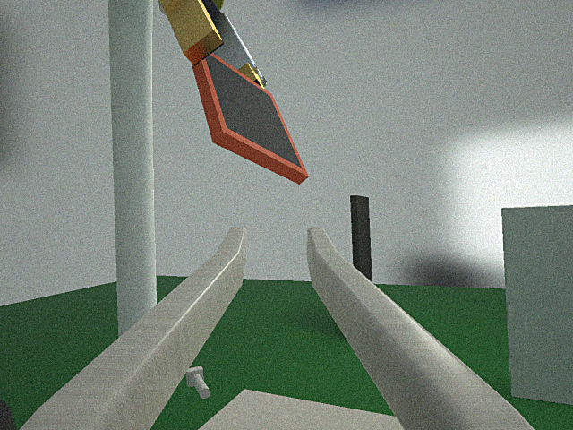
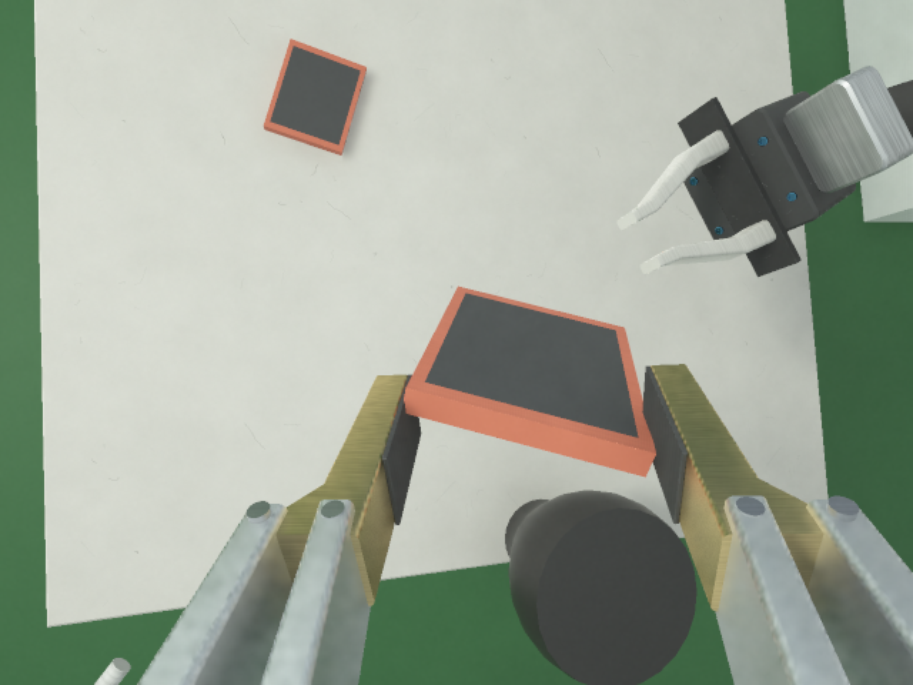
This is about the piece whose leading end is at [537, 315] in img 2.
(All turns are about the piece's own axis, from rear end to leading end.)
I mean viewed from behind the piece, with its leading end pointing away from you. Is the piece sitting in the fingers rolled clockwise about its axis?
yes
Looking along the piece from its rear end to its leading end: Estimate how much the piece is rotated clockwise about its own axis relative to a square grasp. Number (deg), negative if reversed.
16
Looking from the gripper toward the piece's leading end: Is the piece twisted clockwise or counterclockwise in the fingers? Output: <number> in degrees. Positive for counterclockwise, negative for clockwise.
-16
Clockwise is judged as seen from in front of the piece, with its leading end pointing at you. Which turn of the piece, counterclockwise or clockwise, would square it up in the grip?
clockwise
